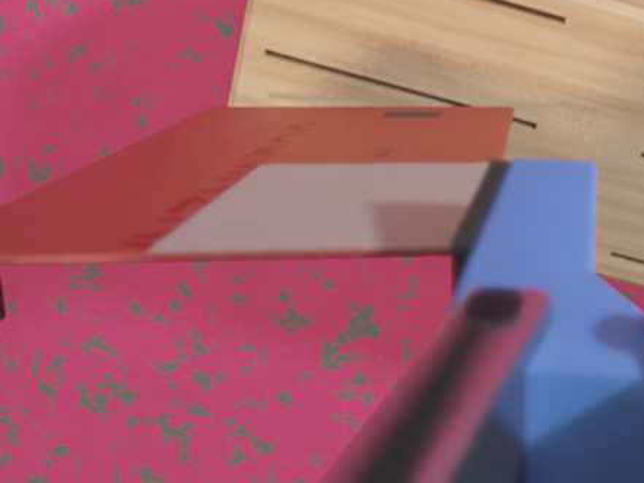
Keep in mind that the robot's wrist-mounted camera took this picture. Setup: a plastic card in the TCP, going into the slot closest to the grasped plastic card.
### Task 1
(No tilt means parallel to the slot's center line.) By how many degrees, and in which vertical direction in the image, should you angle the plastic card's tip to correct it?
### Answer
13° up

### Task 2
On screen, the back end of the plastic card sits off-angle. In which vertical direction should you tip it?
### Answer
Down

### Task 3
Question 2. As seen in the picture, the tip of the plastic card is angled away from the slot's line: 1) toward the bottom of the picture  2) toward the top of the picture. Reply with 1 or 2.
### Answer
1

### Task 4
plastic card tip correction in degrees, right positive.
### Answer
9

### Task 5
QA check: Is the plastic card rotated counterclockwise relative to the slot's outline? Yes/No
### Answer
Yes

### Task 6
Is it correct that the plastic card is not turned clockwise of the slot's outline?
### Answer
Yes

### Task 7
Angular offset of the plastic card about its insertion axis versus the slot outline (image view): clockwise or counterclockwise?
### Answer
counterclockwise

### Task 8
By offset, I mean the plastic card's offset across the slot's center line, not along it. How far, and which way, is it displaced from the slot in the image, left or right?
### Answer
3.3 mm left

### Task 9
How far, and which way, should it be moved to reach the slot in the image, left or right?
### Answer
3.3 mm right
